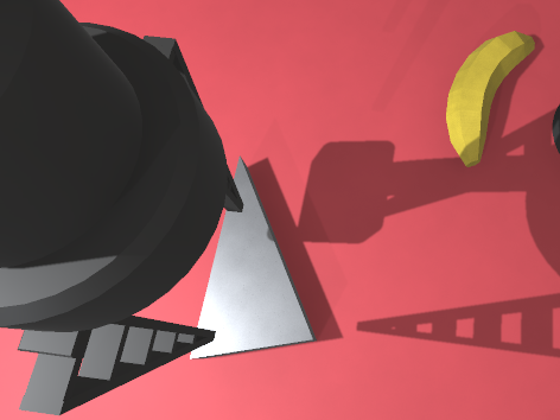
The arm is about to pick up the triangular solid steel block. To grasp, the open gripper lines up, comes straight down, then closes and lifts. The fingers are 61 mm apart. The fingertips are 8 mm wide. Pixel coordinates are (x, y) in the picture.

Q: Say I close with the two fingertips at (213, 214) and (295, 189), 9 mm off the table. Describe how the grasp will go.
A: It swings in the fingers, since they grip too far from its center of mass.
